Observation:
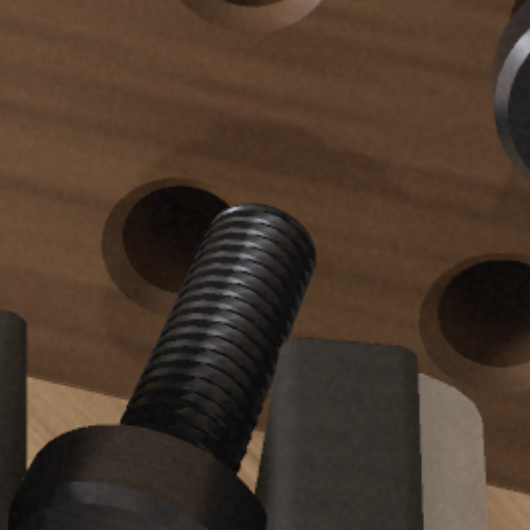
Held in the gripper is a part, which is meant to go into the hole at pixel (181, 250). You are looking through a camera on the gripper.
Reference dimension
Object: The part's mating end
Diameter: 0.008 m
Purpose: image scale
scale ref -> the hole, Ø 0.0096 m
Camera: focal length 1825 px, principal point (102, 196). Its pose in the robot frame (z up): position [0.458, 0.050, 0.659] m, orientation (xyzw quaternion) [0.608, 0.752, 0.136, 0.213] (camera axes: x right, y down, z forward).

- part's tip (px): (262, 246)
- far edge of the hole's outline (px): (171, 302)
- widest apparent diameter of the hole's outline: 125 px
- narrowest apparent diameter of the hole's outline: 107 px
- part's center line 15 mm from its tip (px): (201, 392)
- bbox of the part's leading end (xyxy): [208, 201, 316, 289]
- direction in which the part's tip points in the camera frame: [0.32, -0.59, 0.74]
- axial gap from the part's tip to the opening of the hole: 10.4 mm
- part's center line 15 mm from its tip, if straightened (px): (243, 365)
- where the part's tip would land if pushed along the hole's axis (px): (273, 177)
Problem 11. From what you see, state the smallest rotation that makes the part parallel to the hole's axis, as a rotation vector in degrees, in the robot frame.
[-8, -12, 0]
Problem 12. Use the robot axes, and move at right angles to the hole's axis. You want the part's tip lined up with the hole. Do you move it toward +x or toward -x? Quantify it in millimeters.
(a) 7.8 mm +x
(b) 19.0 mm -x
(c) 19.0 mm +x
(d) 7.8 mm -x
a
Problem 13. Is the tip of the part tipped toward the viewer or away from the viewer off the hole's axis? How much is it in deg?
toward, 12°
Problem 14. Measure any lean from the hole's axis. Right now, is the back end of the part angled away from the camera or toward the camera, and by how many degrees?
Away from the camera, 12 degrees
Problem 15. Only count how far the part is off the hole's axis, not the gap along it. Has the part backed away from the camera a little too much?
No
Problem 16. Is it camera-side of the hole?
Yes.
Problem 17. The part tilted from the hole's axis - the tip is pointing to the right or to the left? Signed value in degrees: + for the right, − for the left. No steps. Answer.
8
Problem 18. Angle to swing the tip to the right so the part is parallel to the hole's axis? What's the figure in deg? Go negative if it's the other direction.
-8
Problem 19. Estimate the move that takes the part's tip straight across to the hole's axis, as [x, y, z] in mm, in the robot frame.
[7.8, -5.4, 0.0]
